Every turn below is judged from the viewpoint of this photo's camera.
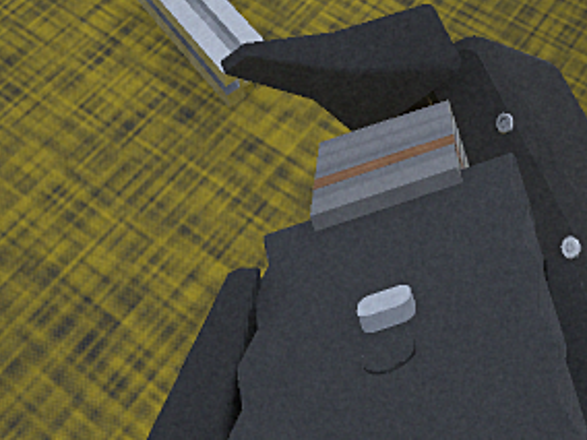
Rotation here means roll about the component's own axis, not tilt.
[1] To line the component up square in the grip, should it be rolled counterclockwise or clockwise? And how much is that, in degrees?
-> Clockwise, 16 deg
